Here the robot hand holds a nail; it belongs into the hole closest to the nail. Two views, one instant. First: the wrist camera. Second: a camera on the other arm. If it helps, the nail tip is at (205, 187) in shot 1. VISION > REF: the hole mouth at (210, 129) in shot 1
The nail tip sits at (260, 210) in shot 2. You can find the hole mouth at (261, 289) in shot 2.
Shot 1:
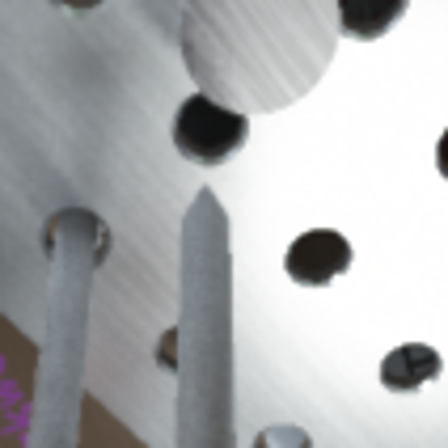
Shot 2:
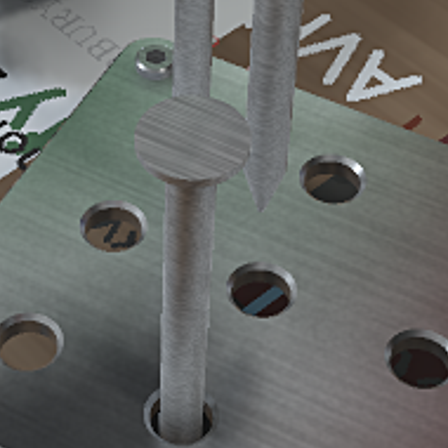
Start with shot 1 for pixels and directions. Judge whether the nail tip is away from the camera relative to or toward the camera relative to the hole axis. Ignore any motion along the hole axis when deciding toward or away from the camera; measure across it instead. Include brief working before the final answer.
Shot 1: tip at (205, 187), hole at (210, 129)
Shot 2: tip at (260, 210), hole at (261, 289)
Let g be the gap along the axis, d the offset away from shot 1's camera, and s the offset to the right in shot 1
s ≈ -0.5 mm
In shot 1 it looks 5.1 mm out along the axis: 0.44 g + 0.9 d = 5.1
In shot 2 it looks 8.6 mm out along the axis: 0.62 g - 0.68 d + 0.39 s = 8.6
Solving: g = 13.3 mm, d = -0.8 mm
=> Toward
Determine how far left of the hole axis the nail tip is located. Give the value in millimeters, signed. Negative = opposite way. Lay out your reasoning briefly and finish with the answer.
Tip at (205, 187), hole at (210, 129)
Gap along the axis ≈ 13.3 mm
Pushed straight in, it lands at (205, 120)
Its miss has a component of 5.1 px left
Scale that way ≈ 9.59 px/mm
Offset = 5.1 / 9.59 = 0.5 mm
=> 0.5
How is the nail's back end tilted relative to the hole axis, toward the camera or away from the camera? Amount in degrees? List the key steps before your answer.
Tip at (205, 187)
30 mm back along its center line: (205, 376)
If it were straight, that would be at (207, 377)
The difference has a component of 1.0 px toward the camera
At about 10.17 px/mm, that's 1.0 / 10.17 = 0.1 mm
Its back end leans asin(0.1 / 30) = 0° that way
=> 0°
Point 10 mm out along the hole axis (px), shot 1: (211, 178)
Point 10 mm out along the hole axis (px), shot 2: (267, 234)
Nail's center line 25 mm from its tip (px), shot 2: (275, 42)
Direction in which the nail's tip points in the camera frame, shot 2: [0.05, 0.66, 0.75]
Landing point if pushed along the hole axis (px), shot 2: (253, 285)
